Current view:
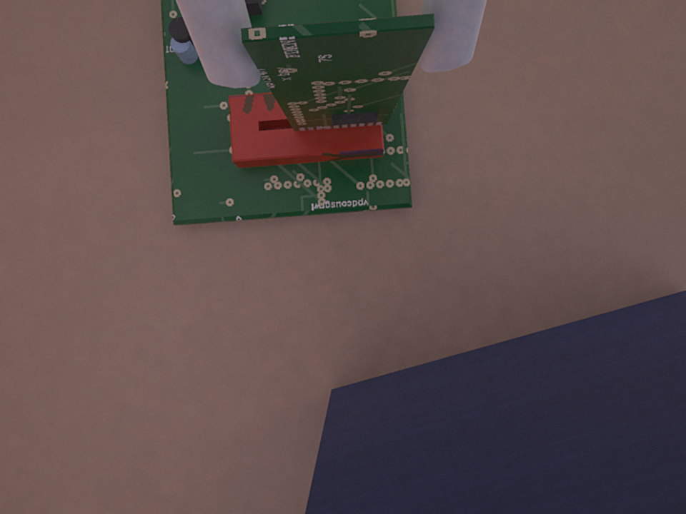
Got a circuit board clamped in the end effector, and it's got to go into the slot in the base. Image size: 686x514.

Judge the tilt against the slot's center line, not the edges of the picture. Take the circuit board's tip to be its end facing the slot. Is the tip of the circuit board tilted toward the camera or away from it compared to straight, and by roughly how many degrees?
Away from the camera, 8°
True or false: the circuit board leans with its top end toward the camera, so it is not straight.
True
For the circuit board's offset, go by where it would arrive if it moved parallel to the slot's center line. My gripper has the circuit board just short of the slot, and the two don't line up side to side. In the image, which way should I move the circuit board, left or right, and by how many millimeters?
Left, 8.0 mm
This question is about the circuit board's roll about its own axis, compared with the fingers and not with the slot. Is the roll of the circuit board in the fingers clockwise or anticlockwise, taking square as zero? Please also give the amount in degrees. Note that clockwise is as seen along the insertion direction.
0°
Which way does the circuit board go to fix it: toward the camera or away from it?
Away from the camera, 2.5 mm.
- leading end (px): (340, 124)
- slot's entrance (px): (305, 122)
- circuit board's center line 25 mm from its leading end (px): (339, 101)
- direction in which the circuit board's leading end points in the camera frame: [0.00, -0.09, 1.00]
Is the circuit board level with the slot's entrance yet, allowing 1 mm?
yes
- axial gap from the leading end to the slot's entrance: 0.8 mm
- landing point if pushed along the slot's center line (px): (340, 125)
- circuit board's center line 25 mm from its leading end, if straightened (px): (336, 83)
